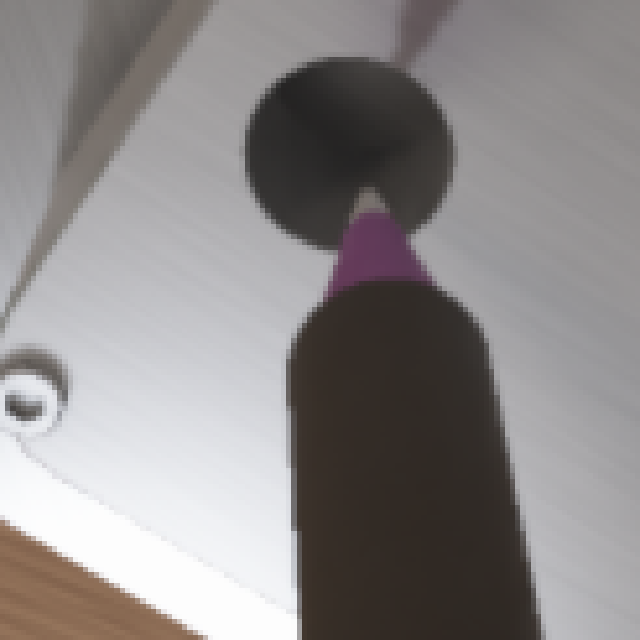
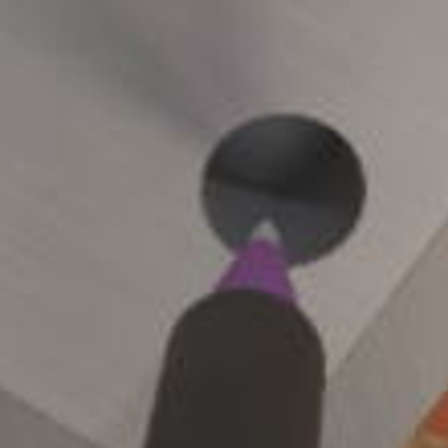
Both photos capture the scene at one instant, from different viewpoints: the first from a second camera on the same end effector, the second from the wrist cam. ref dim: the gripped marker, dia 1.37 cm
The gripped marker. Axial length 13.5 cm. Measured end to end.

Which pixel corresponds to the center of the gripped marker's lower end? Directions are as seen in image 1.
(368, 197)
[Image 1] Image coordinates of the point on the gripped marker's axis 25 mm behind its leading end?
(384, 337)
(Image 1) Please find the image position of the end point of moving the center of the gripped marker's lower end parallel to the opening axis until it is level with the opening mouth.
(375, 154)
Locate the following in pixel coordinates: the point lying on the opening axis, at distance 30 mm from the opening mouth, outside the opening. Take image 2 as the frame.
(300, 316)
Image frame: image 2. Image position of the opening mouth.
(283, 191)
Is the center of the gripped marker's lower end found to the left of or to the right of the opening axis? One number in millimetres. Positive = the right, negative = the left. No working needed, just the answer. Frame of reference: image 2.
-2.1
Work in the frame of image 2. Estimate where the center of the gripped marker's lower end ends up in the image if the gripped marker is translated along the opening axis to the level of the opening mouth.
(262, 193)
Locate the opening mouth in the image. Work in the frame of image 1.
(348, 156)
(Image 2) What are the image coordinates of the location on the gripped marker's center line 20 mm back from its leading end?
(253, 311)
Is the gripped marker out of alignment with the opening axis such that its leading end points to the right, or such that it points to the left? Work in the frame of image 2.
right
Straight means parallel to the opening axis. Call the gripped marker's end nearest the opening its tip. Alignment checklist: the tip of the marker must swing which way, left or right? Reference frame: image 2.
left
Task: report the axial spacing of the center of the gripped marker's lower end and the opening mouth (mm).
9.0 mm
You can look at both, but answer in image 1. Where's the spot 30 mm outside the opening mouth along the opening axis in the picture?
(321, 314)
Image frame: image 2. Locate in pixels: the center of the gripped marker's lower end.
(266, 227)
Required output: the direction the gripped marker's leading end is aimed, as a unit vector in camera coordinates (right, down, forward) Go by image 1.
[-0.09, -0.28, 0.96]
